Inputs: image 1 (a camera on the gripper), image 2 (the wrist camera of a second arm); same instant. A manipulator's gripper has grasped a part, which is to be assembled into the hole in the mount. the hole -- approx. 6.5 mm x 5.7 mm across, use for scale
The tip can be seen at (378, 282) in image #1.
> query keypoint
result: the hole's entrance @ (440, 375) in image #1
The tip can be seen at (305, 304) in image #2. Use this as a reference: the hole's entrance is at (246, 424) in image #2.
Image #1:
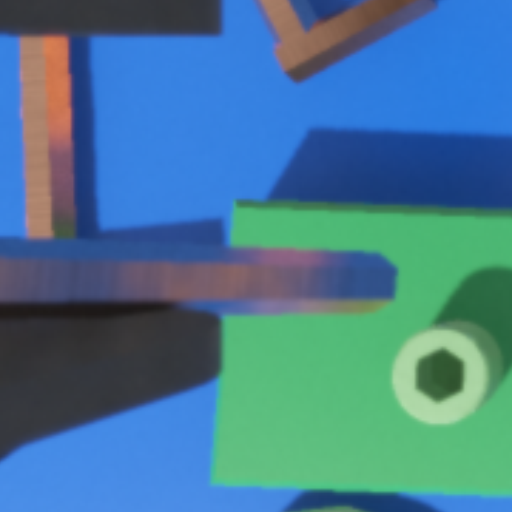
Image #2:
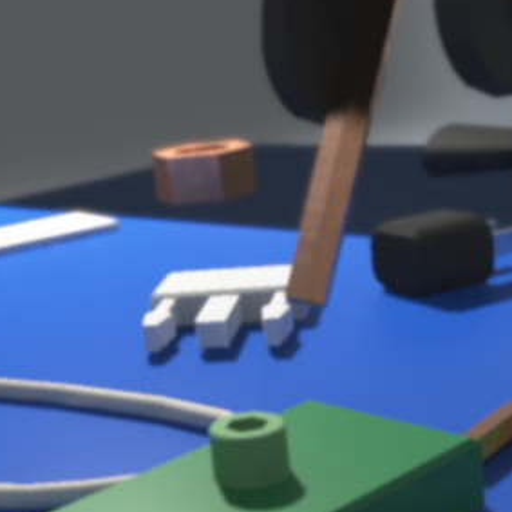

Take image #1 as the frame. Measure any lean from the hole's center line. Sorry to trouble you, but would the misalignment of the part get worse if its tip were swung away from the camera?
No
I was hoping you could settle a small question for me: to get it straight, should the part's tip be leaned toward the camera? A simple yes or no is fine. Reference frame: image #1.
No
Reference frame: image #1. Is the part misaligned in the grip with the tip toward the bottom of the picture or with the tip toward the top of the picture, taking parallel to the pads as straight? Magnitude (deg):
9° down
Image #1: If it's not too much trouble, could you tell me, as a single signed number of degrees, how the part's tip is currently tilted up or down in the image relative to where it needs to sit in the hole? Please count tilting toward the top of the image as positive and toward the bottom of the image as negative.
-10°
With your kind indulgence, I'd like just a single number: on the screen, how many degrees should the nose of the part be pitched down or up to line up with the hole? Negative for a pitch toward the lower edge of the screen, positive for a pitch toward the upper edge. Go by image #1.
+10°
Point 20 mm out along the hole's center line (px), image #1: (388, 398)
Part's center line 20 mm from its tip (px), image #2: (340, 158)
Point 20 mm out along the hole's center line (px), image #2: (232, 289)
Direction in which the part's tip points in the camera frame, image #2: [-0.24, 0.97, -0.03]
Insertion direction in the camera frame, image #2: [0.12, 0.97, 0.22]
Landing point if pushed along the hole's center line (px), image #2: (316, 434)
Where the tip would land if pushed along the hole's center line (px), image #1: (427, 274)
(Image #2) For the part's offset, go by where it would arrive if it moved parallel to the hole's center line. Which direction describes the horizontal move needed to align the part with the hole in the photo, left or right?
Left
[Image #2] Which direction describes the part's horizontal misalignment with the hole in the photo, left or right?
Right
